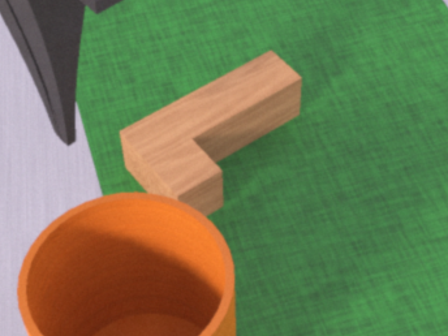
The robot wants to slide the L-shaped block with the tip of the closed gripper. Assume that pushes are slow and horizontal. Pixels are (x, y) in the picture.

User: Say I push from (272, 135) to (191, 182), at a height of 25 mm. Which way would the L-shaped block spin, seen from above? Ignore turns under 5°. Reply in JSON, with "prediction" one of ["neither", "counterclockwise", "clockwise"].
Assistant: {"prediction": "clockwise"}

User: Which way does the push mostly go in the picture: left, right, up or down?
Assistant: left
